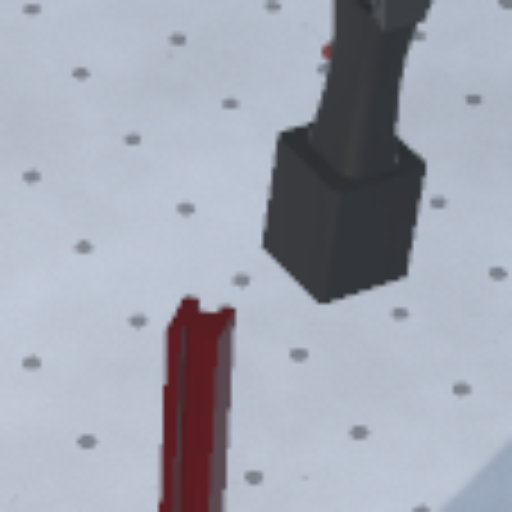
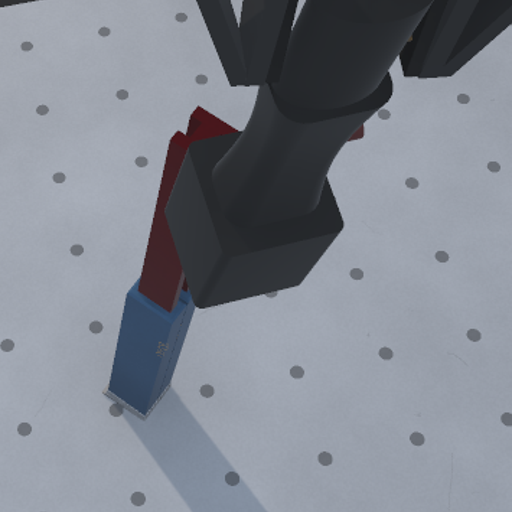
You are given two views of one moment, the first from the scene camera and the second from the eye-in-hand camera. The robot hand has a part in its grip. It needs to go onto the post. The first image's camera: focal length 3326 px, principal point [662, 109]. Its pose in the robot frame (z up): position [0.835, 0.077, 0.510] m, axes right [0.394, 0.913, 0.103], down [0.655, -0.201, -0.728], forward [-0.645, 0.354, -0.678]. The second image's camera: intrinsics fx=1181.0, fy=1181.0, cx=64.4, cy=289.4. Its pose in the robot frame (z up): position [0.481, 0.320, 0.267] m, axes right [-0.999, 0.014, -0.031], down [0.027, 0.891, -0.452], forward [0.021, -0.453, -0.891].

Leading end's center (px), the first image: [334, 261]
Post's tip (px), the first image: [201, 318]
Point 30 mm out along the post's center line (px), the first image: [207, 184]
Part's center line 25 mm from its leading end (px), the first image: [353, 145]
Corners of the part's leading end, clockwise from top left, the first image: [258, 245], [348, 216], [410, 277], [319, 307]
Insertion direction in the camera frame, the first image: [-0.12, 0.78, 0.62]
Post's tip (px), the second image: [205, 135]
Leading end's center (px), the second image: [232, 245]
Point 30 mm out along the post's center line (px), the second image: [231, 34]
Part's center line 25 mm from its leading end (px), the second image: [267, 183]
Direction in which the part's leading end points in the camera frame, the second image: [-0.07, 0.33, 0.94]
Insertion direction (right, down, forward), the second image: [-0.03, 0.41, 0.91]
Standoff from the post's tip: 5.1 mm
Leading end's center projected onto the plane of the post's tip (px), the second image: [227, 258]
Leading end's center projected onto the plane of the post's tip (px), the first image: [332, 283]

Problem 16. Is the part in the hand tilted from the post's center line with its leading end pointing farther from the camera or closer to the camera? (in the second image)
Farther

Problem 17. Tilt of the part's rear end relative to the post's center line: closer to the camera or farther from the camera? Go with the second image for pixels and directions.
Closer

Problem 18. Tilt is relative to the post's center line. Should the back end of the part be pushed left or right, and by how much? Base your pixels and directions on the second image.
Left, 3.6°

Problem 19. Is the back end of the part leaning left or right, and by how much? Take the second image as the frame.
Right, 3.6°

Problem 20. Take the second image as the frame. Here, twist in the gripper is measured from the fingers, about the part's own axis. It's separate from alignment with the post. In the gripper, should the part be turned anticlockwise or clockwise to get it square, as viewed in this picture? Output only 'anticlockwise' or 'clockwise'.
clockwise

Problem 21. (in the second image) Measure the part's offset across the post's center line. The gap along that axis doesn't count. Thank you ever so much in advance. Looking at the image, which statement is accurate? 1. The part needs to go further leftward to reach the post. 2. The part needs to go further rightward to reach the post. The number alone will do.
1

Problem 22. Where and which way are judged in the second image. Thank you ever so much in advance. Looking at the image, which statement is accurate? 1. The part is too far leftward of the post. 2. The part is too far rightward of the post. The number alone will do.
2

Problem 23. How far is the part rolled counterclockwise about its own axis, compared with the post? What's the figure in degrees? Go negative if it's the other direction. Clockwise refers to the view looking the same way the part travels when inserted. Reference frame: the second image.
-37.8

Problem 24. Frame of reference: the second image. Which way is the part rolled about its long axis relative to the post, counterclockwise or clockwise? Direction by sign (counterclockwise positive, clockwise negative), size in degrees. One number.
-37.8

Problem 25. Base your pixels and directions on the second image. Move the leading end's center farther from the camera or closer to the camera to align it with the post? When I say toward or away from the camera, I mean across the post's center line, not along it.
Farther

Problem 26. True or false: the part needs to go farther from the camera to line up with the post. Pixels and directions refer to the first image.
False
